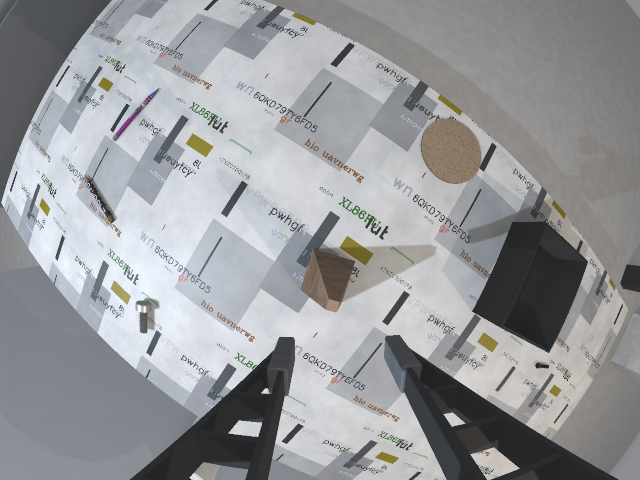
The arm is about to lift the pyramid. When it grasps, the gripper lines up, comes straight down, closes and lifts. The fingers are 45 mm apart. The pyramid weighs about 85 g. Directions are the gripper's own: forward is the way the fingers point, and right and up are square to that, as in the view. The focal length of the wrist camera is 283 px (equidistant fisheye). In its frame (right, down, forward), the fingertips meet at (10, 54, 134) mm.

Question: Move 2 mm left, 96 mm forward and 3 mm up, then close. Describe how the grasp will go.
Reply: It's held firmly, and lifts cleanly.

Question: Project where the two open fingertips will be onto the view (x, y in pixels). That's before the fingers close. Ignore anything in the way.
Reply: (302, 296) and (356, 296)

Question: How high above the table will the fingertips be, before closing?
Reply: 104 mm

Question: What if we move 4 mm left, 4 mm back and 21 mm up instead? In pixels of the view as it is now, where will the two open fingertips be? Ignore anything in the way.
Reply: (285, 311) and (380, 310)

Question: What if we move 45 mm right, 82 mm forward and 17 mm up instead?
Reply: (362, 283) and (417, 282)

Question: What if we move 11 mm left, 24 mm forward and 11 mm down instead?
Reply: (280, 348) and (356, 348)

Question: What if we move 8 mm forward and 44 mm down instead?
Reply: (298, 408) and (375, 407)
